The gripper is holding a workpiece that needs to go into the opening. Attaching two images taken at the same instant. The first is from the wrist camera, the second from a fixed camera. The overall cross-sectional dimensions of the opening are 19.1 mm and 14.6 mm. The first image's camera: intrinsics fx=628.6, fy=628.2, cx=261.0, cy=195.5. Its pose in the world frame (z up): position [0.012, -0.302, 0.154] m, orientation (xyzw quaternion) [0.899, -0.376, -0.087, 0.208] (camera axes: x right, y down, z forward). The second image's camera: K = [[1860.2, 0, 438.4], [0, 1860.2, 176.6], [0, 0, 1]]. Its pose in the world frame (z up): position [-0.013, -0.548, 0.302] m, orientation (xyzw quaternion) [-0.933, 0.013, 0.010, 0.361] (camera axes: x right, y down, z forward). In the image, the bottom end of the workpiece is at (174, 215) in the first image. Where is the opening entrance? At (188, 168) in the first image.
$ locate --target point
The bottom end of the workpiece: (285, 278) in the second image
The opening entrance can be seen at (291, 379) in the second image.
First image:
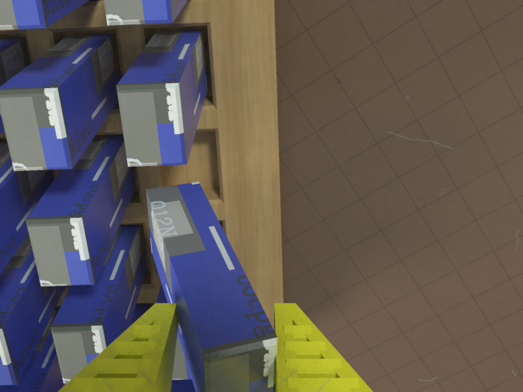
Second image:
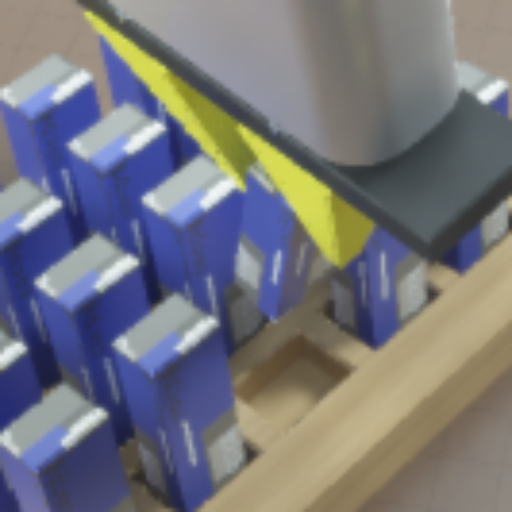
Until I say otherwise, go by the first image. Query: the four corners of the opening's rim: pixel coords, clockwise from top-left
(155, 133), (215, 131), (220, 201), (164, 203)
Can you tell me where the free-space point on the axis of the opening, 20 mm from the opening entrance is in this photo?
(179, 203)
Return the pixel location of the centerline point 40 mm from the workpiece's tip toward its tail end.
(226, 346)
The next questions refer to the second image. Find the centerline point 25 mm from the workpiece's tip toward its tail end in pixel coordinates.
(295, 223)
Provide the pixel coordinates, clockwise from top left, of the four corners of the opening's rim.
(229, 389), (299, 330), (352, 369), (282, 430)
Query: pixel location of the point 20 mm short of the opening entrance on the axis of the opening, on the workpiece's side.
(281, 315)
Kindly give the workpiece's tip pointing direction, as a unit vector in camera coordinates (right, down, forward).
[-0.14, 0.43, 0.89]
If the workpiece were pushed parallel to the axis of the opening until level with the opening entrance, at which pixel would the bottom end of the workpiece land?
(298, 373)
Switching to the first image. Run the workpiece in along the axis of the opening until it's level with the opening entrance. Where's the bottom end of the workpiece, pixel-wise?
(188, 161)
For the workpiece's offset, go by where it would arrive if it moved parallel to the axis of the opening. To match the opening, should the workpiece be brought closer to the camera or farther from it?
Farther
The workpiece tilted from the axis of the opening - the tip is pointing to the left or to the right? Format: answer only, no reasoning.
Left
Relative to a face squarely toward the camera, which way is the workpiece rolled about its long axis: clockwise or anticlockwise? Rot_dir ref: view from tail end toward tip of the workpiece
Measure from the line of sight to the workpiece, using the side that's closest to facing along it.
Clockwise
